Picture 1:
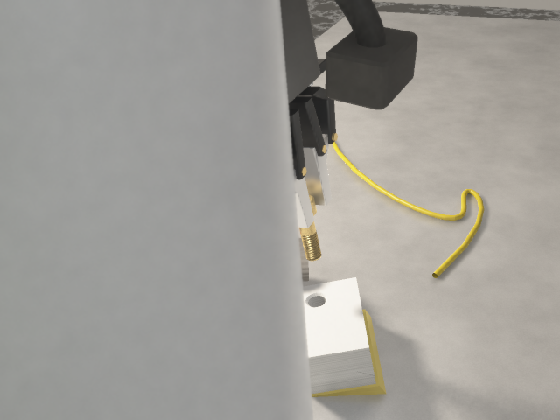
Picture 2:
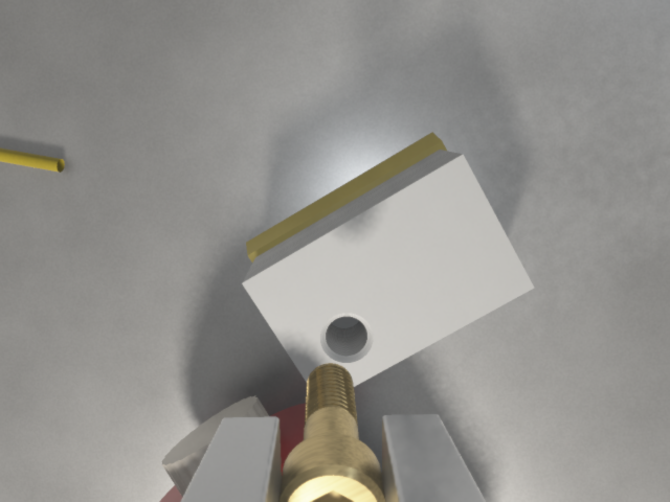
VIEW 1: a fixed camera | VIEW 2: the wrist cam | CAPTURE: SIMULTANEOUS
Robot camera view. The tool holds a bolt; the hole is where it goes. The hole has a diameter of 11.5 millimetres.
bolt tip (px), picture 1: [313, 256]
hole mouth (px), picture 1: [316, 299]
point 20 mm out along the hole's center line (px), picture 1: [310, 275]
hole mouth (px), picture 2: [346, 338]
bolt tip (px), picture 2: [330, 383]
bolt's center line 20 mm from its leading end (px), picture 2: [331, 434]
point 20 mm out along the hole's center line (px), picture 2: [349, 370]
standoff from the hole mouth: 31.5 mm
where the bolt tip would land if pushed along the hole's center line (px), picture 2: [329, 330]
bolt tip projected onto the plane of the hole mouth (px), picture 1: [322, 296]

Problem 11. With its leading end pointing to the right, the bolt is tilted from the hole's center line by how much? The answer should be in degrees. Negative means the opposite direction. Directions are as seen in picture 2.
0

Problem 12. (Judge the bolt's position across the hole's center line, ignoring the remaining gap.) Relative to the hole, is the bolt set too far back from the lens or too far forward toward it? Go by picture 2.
Too far forward toward the lens, 2.6 mm.

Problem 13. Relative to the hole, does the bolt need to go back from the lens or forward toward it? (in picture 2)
Back from the lens, 2.6 mm.

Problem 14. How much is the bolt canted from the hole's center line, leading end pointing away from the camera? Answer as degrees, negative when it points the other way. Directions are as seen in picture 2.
0

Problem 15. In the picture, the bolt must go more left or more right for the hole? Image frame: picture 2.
More right

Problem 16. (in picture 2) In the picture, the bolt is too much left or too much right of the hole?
Too much left

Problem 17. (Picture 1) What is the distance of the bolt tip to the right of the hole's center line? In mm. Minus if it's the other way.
4.6
